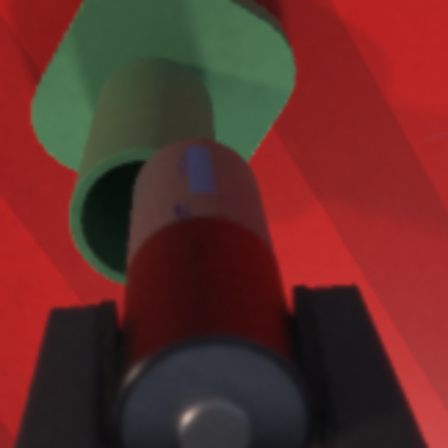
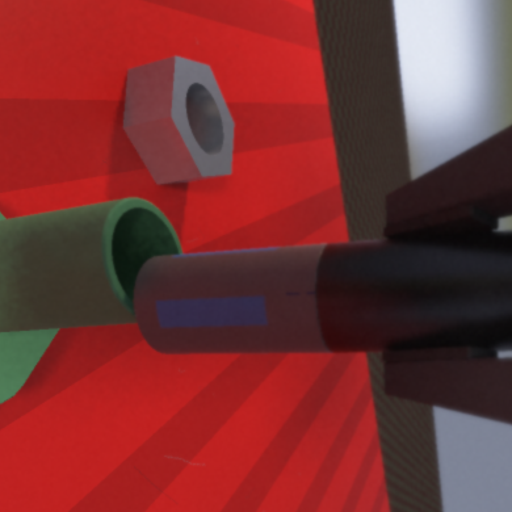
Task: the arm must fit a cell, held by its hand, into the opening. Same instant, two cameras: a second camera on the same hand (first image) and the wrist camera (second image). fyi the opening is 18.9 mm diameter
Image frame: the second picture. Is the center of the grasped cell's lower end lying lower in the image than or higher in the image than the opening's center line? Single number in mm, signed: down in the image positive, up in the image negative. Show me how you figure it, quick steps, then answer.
Tip at [163, 305], opening at [149, 261]
Gap along the axis ≈ 0.6 mm
Pushed straight in, it lands at [161, 306]
Its miss has a component of 46.0 px down in the image
Scale that way ≈ 5.5 px/mm
Offset = 46.0 / 5.5 = 8.4 mm
Final answer: 8.4
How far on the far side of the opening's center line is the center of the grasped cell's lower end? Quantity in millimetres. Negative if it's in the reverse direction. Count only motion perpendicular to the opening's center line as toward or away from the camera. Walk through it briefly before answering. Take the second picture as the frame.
The second picture: tip at [163, 305], opening at [149, 261]
The first picture: tip at [196, 199], opening at [145, 221]
Let g be the gap along the axis, d the offset away from the second picture's camera, and s the offset downward in the second picture
s ≈ 8.4 mm
In the second picture it looks 0.9 mm out along the axis: 0.79 g + 0.62 d - 0.03 s = 0.9
In the first picture it looks -3.9 mm out along the axis: 0.39 g - 0.83 d - 0.39 s = -3.9
Solving: g = 0.6 mm, d = 1.0 mm
Final answer: 1.0
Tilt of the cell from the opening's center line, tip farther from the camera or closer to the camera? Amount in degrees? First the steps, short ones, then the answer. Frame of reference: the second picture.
If it were straight, the cell would be seen about 52° from end-on
It's seen about 55° from end-on
Its rear end leans 55 - 52 = 3° farther from the camera, so its tip points closer to the camera
Final answer: 3° closer
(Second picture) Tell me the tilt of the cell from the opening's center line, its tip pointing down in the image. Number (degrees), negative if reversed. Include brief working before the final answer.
Tip at [163, 305]
50 mm back along its center line: [432, 294]
If it were straight, that would be at [430, 284]
The difference has a component of 11.6 px down in the image
At about 6.43 px/mm, that's 11.6 / 6.43 = 1.8 mm
Its rear end leans asin(1.8 / 50) = 2° that way, so its tip points up in the image
Final answer: -2
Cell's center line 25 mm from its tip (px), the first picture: [201, 262]
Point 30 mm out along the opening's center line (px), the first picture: [136, 317]
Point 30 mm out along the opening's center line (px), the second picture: [299, 243]
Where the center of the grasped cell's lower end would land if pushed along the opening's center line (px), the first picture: [196, 197]
